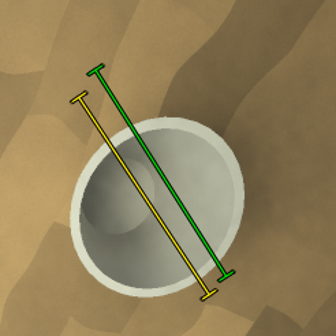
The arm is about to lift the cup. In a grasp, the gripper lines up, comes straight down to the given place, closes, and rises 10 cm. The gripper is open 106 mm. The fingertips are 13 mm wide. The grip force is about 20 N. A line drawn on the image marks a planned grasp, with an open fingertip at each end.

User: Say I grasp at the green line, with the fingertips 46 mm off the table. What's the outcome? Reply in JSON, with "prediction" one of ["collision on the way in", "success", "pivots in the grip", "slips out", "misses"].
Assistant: {"prediction": "success"}
